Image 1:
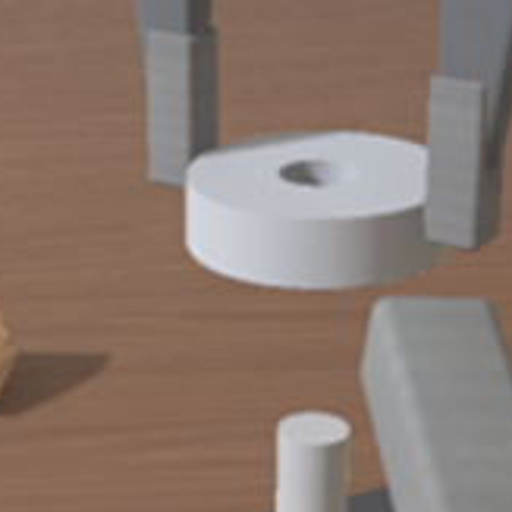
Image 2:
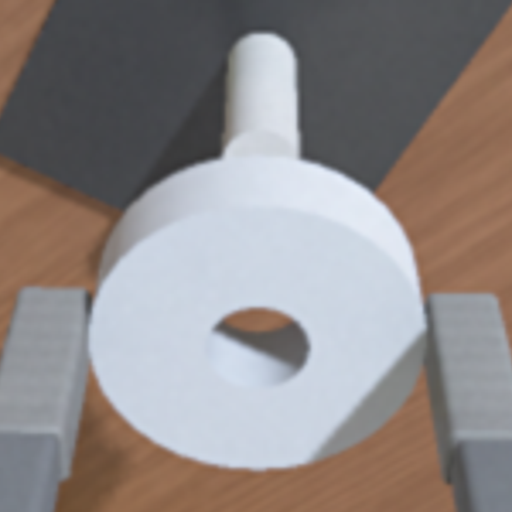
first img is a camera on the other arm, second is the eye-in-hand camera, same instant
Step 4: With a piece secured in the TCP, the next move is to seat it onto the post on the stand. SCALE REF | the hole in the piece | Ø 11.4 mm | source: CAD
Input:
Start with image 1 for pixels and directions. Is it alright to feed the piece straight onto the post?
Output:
Yes. It's lined up and straight, so guide it straight on.
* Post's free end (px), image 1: (313, 428)
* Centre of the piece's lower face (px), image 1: (317, 241)
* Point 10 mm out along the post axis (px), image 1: (314, 366)
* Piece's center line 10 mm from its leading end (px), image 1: (318, 173)
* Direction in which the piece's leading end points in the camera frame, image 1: [0.06, 0.91, 0.41]
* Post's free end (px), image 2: (260, 163)
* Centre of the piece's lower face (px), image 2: (258, 293)
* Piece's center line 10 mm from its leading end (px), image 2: (257, 347)
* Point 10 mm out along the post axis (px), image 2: (260, 203)
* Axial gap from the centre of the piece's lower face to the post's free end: 29.6 mm
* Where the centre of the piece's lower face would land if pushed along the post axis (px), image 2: (259, 162)
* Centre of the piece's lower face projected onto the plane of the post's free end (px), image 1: (313, 429)
